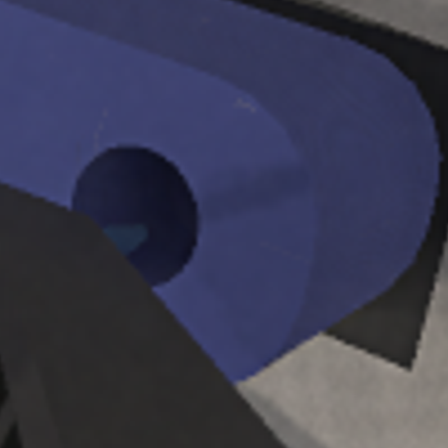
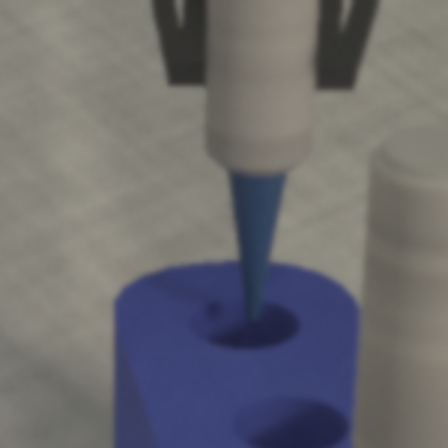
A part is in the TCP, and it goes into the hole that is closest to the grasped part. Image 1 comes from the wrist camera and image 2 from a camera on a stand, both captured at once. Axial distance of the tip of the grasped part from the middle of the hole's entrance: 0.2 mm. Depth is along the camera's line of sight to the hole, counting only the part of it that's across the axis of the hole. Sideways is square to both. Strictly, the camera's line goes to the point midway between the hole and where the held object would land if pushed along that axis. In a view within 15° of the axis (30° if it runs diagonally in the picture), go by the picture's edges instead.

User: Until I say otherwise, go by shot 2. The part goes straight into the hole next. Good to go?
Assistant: Yes. It's lined up and straight, so slide it straight in.
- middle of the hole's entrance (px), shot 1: (133, 216)
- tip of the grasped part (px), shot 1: (140, 232)
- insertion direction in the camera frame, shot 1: [0.52, 0.00, 0.86]
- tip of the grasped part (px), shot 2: (252, 317)
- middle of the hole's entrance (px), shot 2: (244, 323)
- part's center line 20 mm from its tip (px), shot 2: (258, 131)
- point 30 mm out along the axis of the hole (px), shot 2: (253, 37)
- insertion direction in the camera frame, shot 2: [-0.01, 0.81, 0.59]
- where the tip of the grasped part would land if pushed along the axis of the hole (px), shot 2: (252, 319)
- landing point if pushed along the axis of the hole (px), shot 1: (141, 232)
